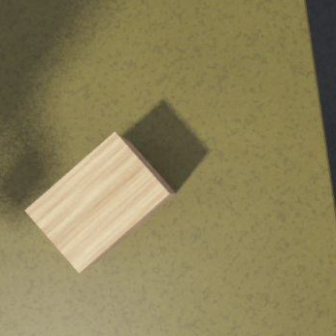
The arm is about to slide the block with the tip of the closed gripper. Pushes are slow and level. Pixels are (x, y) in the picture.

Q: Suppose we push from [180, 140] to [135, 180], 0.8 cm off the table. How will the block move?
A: It slides along with almost no turn.
